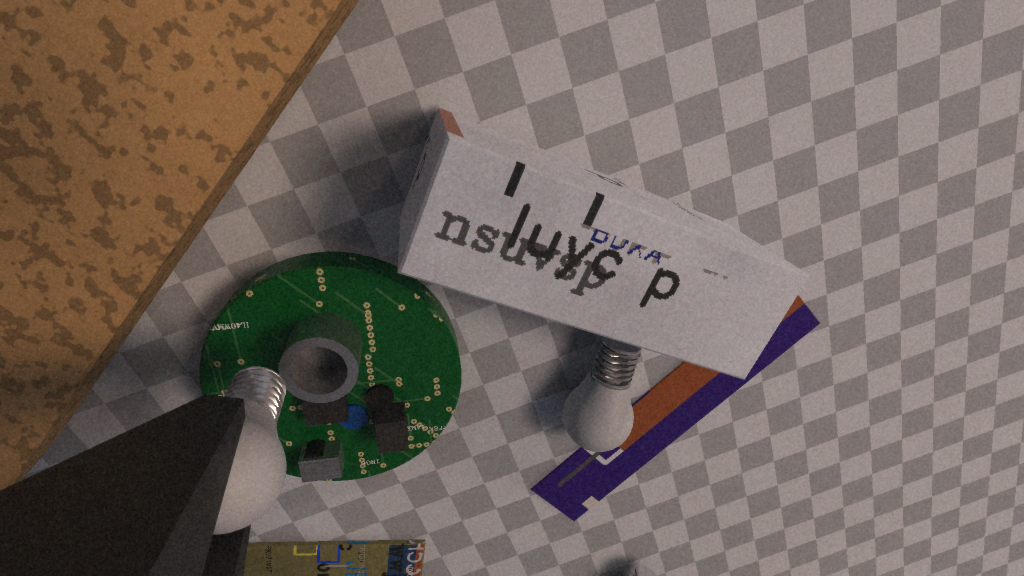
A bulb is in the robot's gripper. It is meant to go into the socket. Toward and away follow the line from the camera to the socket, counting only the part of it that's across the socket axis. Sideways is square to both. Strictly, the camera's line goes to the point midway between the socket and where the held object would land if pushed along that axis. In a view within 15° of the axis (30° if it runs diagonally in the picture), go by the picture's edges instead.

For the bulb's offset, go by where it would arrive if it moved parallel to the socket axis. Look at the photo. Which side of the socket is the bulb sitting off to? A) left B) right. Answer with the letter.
A
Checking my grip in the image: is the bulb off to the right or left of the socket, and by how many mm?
Left, 11.2 mm
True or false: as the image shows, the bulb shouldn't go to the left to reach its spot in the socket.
True
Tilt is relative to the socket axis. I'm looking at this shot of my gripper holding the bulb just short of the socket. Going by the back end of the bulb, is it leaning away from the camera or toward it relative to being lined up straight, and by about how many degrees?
Away from the camera, 4°
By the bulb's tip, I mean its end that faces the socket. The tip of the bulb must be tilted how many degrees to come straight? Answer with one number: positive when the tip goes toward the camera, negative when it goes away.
-4°
